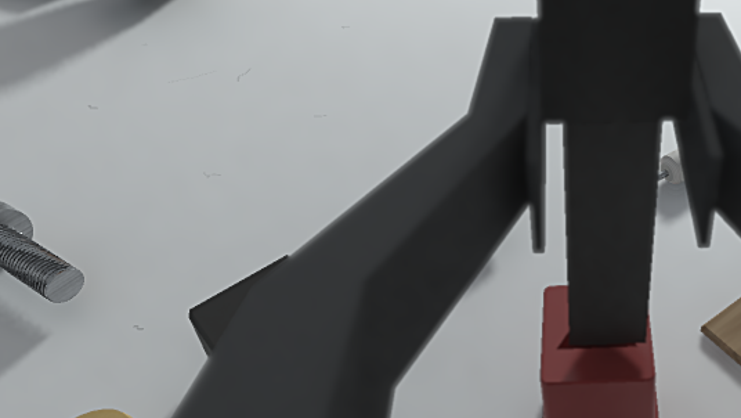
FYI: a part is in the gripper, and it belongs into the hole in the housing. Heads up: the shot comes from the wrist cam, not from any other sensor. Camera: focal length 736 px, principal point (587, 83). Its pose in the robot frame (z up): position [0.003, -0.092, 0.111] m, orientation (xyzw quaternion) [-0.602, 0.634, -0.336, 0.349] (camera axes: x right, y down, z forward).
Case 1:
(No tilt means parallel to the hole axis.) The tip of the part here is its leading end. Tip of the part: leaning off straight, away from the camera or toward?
Away
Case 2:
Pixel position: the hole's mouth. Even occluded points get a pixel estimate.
(596, 328)
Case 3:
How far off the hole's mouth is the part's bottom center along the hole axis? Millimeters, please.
2.7 mm
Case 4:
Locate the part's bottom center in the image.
(606, 325)
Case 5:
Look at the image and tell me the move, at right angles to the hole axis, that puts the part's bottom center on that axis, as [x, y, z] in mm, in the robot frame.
[1.4, 2.1, 0.0]
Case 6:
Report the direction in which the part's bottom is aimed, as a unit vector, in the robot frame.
[0.08, 0.03, -1.00]
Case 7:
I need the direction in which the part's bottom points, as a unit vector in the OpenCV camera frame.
[0.00, 0.80, 0.60]
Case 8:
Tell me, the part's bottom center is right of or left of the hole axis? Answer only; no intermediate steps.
right
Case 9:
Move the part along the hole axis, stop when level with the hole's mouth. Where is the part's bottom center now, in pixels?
(606, 334)
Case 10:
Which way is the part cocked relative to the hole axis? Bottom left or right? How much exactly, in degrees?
2° left
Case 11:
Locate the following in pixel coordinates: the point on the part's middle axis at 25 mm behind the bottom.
(608, 240)
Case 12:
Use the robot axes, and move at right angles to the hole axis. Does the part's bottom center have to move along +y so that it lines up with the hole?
yes
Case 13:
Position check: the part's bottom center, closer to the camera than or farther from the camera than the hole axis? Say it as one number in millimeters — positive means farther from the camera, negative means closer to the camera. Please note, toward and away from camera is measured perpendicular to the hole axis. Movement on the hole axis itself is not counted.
-1.4
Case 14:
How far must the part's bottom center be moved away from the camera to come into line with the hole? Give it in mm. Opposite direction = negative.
1.4
